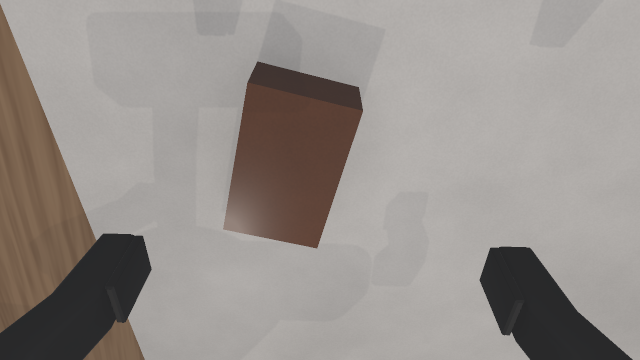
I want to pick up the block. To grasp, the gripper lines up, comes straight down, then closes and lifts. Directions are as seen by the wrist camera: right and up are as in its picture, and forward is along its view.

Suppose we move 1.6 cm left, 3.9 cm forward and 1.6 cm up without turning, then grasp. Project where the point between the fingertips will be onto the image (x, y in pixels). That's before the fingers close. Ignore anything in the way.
[271, 192]

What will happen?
It's held firmly, and lifts cleanly.
